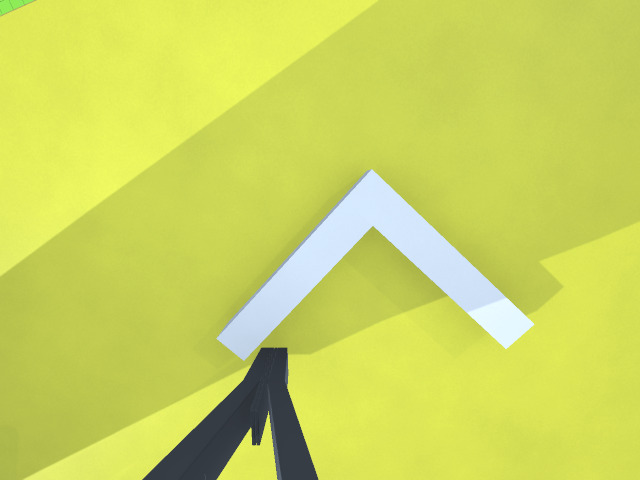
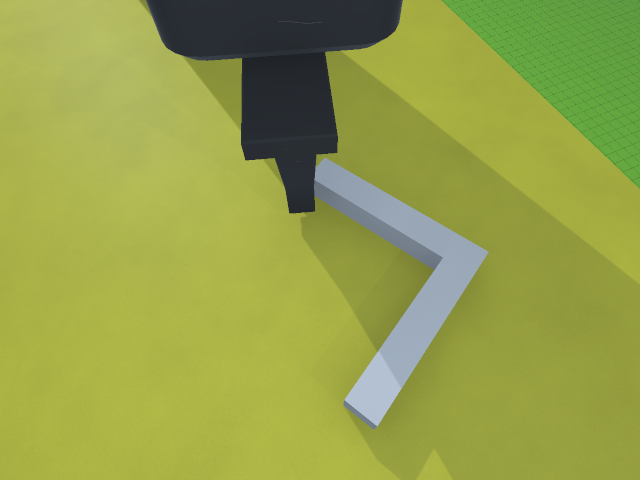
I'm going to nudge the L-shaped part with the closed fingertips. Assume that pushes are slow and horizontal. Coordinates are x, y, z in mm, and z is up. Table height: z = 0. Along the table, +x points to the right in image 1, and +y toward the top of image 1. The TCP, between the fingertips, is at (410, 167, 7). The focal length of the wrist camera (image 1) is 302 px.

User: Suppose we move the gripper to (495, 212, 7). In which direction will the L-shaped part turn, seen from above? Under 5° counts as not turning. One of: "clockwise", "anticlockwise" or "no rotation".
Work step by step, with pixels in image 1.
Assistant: The push goes from (274, 360) to (480, 262).
In image 1, it goes mostly right.
The center of mass is at (369, 268).
The push's line passes below the center of mass.
Pushing right, below the center of mass, turns it counterclockwise.
Answer: anticlockwise

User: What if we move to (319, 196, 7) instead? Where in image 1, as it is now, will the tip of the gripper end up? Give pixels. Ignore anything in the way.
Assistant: (61, 298)

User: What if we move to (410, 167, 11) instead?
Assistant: (273, 366)

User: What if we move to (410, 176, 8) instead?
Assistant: (274, 342)
